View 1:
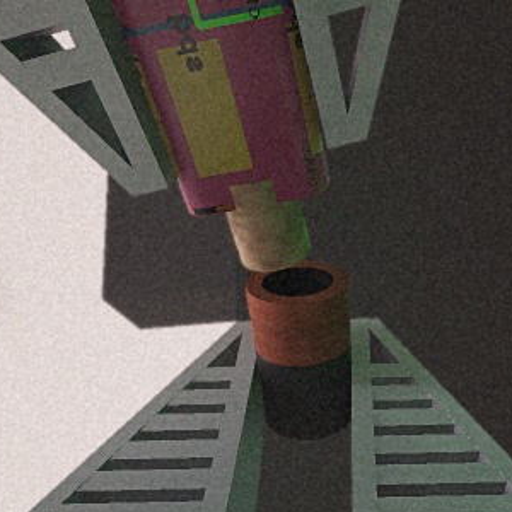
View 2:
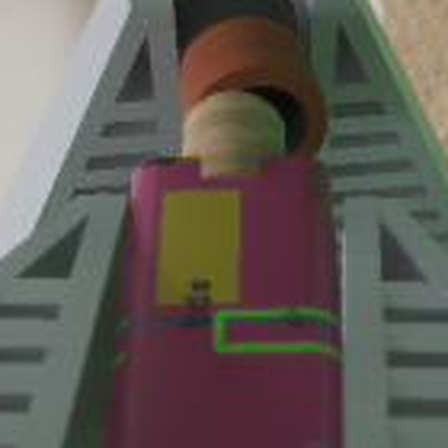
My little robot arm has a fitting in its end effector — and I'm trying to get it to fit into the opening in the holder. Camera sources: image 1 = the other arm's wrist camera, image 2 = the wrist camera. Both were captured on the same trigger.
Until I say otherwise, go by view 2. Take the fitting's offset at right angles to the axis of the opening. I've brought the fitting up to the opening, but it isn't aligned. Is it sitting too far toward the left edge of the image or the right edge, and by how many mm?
The left edge, 2.5 mm
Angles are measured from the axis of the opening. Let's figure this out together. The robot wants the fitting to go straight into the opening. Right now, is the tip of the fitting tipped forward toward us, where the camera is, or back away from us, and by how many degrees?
Forward toward us, 4 degrees.
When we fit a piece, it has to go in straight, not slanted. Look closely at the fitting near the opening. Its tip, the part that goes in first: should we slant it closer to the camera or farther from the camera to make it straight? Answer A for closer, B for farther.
B
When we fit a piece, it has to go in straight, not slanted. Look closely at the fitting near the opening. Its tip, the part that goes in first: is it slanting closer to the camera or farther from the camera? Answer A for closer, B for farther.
A
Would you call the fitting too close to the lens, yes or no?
Yes
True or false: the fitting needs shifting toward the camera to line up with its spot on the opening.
False
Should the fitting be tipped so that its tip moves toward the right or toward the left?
Its tip should move toward the left.
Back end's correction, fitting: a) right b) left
a
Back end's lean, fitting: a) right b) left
b
